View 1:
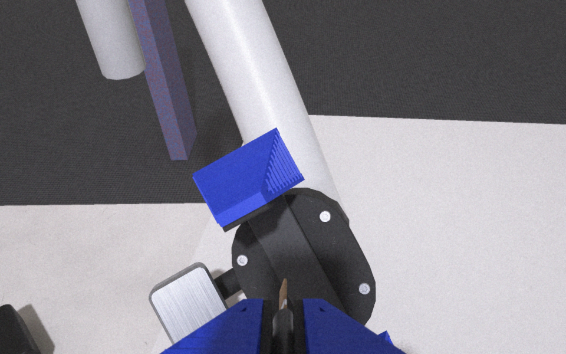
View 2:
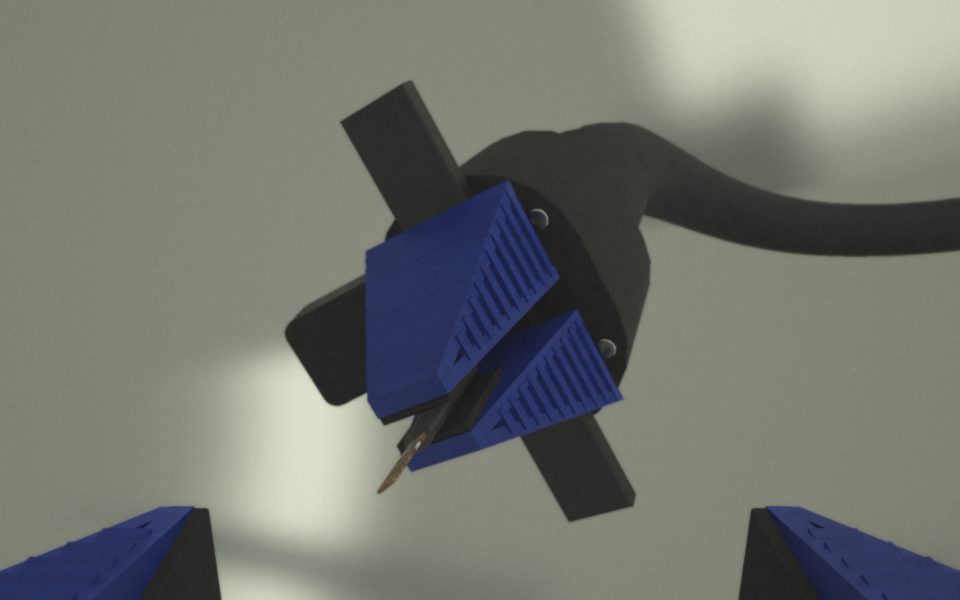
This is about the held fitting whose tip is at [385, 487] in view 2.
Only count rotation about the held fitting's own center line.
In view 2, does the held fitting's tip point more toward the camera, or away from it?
Toward

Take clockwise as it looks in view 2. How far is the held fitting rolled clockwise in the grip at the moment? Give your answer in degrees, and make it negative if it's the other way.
-17

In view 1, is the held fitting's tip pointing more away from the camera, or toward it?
Away
